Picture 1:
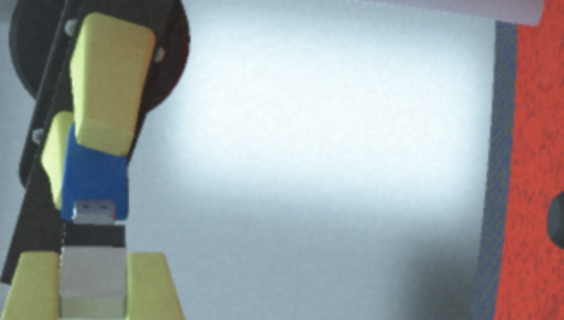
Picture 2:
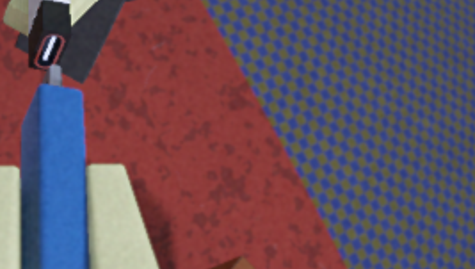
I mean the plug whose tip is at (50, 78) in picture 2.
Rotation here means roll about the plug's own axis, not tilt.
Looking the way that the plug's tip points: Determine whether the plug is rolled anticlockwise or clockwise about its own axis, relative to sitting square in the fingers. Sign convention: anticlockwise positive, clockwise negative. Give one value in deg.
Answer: -16
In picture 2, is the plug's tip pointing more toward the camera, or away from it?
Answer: away
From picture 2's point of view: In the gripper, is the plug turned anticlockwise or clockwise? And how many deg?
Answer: clockwise, 16°
